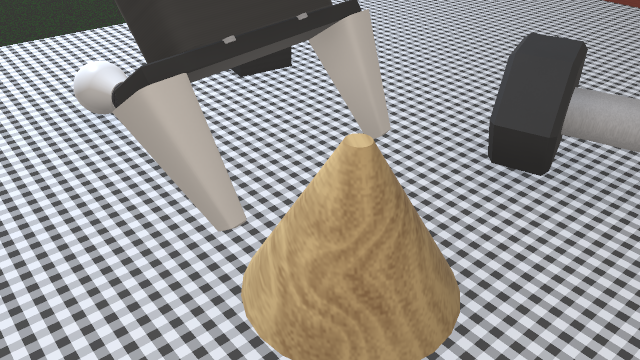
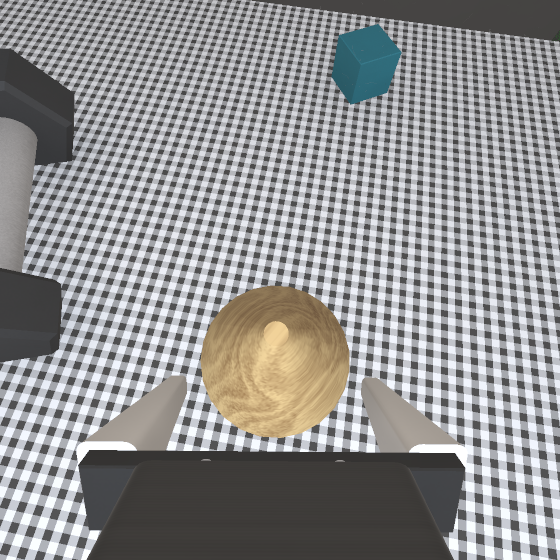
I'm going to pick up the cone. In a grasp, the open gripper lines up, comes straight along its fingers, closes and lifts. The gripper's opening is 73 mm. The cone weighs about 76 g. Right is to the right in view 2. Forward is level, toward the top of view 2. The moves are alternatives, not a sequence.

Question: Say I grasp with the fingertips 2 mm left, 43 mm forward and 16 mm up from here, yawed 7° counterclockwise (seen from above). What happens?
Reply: The fingers miss it, and close on air.

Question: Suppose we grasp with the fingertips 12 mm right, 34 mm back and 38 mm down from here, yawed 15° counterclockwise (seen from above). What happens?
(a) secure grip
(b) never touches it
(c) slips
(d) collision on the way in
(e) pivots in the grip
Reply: b

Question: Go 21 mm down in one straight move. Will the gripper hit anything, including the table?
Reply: No.

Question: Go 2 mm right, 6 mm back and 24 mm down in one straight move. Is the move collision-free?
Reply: Yes

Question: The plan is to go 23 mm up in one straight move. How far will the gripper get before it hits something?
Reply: All the way
